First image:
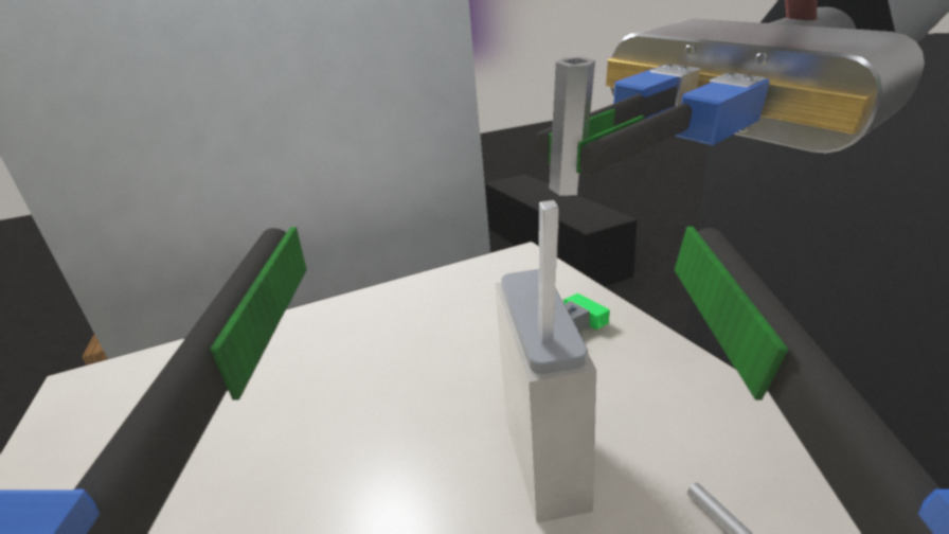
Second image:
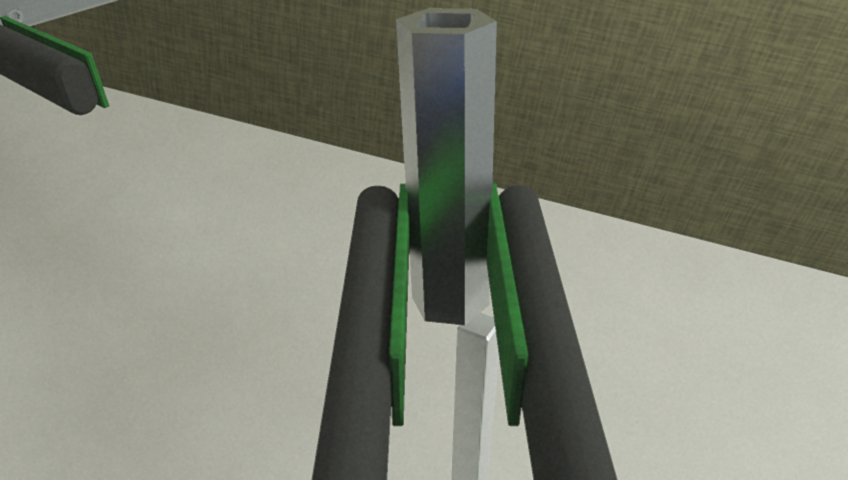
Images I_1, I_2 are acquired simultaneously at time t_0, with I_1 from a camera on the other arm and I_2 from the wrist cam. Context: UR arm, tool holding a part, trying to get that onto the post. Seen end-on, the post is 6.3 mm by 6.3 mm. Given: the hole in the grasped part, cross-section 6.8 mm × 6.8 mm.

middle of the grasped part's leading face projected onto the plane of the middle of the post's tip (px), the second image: (449, 336)
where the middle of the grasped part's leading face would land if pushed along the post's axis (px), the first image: (565, 205)
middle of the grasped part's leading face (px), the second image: (450, 302)
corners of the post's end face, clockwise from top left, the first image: (540, 202), (553, 200), (557, 206), (544, 208)
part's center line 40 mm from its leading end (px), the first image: (573, 84)
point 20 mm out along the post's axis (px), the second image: (485, 231)
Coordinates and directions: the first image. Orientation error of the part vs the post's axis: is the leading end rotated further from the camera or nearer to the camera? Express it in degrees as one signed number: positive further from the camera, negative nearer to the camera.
1
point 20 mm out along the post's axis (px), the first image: (550, 157)
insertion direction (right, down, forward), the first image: [0.07, 0.82, 0.57]
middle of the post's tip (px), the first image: (549, 204)
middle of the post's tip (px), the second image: (479, 323)
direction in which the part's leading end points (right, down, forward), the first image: [0.05, 0.80, 0.60]
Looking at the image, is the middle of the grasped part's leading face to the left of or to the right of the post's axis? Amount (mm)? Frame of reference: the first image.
right, 7 mm
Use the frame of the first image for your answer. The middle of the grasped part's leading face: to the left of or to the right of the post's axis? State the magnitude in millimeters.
right, 7 mm
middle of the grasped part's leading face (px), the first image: (566, 188)
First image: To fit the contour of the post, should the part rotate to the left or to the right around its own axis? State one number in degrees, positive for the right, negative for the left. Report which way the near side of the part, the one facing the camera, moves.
-19
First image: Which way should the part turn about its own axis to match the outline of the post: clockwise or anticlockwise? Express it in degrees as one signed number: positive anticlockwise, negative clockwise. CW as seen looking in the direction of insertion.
-19
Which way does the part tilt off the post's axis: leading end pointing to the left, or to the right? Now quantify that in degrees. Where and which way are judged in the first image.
left, 1°
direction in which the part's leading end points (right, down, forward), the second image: [0.03, 0.83, 0.56]
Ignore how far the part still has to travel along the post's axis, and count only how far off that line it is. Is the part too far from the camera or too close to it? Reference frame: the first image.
Too close to the camera, by 1 mm.
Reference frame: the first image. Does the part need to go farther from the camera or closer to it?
Farther from the camera, by 1 mm.
